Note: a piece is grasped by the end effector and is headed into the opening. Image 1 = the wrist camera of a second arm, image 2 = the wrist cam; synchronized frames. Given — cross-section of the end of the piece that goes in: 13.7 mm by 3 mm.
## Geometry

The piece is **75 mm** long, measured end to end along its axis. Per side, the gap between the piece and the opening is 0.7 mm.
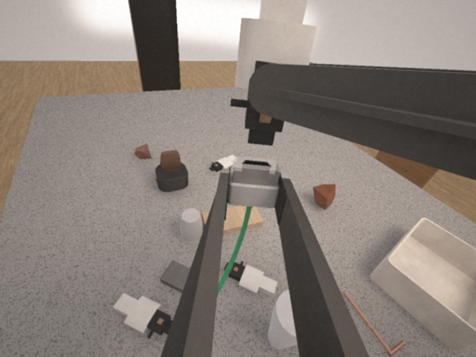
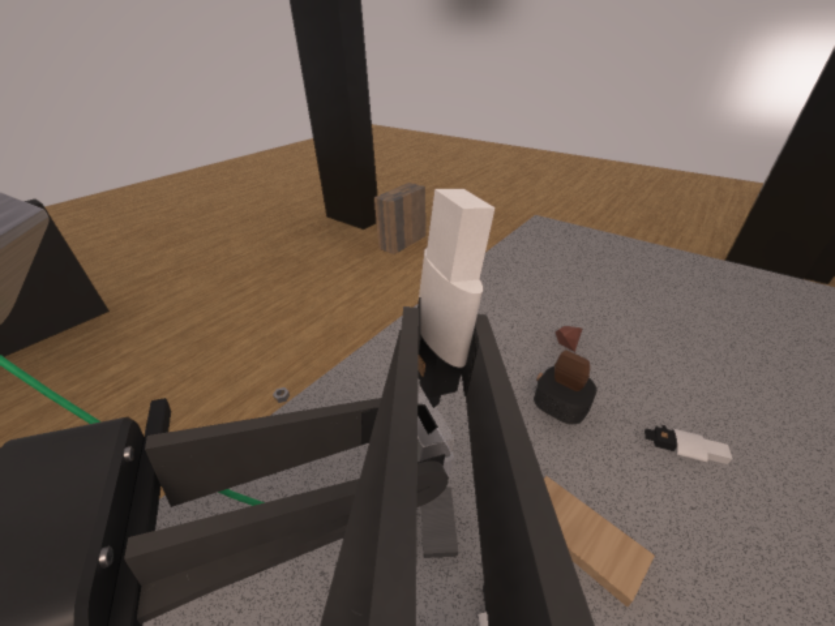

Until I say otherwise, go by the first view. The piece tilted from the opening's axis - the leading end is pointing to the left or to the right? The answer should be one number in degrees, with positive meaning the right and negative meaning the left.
0
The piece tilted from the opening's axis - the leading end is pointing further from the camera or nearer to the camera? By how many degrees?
0 deg
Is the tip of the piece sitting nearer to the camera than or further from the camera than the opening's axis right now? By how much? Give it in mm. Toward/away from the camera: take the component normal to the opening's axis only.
0.0 mm
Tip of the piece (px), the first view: [259, 143]
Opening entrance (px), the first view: [256, 162]
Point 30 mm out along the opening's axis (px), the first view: [265, 109]
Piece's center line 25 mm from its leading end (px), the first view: [267, 95]
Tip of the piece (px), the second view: [429, 395]
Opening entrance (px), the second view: [425, 416]
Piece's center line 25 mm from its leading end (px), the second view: [438, 342]
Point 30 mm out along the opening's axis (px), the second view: [436, 357]
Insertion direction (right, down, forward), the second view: [-0.11, 0.84, 0.53]
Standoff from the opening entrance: 11.8 mm
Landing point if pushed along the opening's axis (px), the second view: [425, 417]
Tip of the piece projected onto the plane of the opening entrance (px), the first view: [256, 162]
